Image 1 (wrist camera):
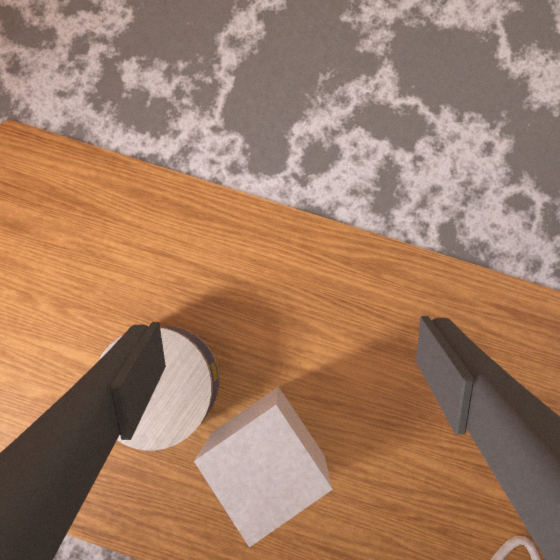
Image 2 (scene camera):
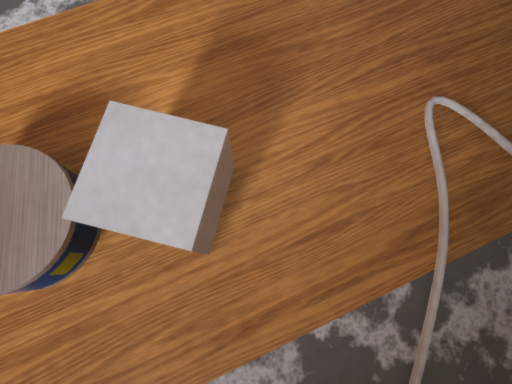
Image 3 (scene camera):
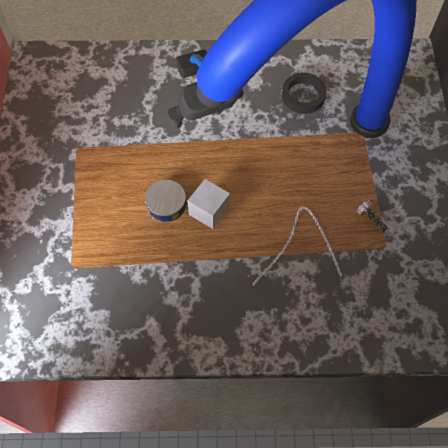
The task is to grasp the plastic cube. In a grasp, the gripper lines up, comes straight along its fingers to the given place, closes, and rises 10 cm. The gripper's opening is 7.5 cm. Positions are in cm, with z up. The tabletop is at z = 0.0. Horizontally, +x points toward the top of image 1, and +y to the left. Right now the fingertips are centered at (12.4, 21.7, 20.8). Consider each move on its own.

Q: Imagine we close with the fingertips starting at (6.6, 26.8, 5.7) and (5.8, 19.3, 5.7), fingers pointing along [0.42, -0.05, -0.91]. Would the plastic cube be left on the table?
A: Yes.

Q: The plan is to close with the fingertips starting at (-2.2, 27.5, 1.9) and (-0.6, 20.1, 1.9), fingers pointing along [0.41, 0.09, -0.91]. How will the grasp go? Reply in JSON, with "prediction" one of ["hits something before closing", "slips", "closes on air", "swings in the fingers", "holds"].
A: {"prediction": "slips"}

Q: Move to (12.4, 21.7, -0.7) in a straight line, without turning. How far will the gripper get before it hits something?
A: About 20.6 cm
